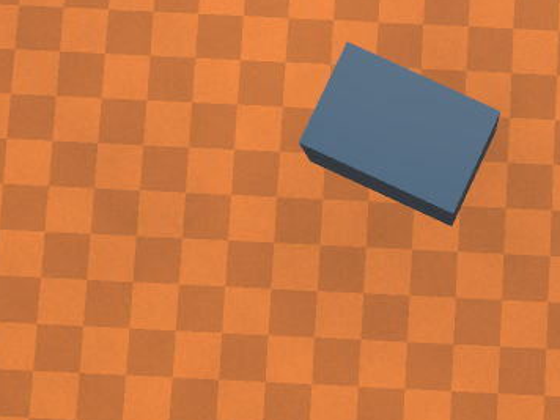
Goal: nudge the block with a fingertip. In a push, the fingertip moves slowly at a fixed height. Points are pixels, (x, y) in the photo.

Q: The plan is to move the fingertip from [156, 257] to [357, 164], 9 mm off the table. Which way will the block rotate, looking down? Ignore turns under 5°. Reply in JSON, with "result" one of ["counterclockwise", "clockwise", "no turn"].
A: {"result": "clockwise"}
